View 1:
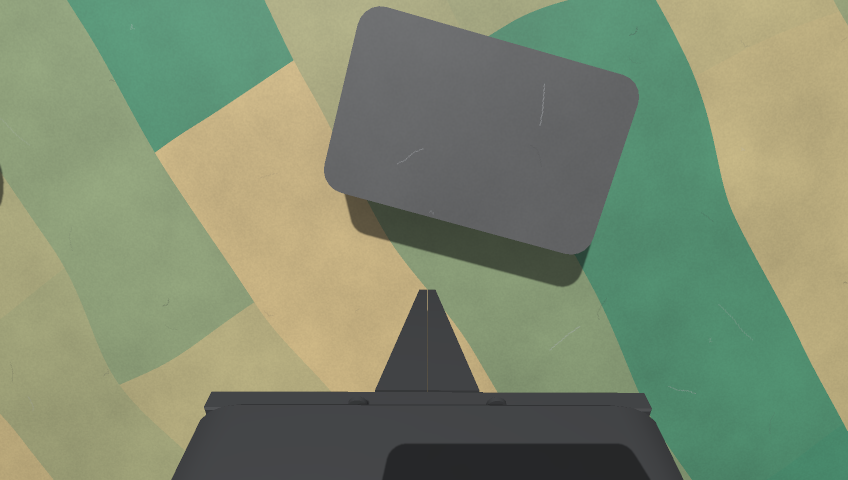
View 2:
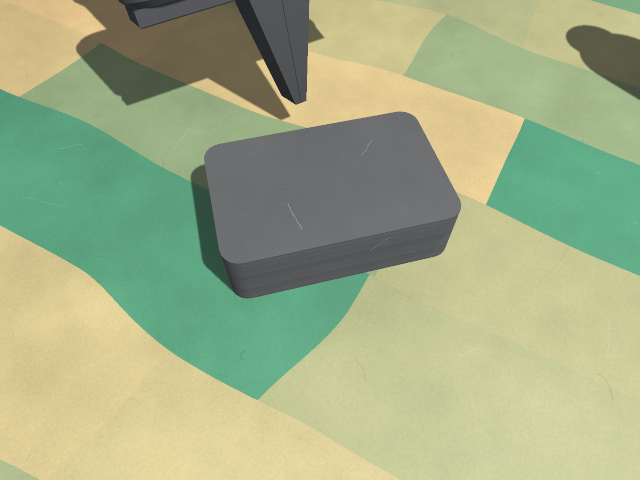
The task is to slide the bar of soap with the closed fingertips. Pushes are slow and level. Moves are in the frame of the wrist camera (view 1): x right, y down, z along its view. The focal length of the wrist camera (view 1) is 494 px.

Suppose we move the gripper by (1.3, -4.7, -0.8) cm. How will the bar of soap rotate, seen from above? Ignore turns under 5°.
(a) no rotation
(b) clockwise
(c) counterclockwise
a

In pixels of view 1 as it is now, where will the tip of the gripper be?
(466, 169)

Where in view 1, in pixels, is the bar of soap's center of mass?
(475, 136)

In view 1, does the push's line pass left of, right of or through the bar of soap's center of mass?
Through it

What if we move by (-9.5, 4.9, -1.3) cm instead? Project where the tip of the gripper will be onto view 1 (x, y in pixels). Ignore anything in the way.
(134, 464)
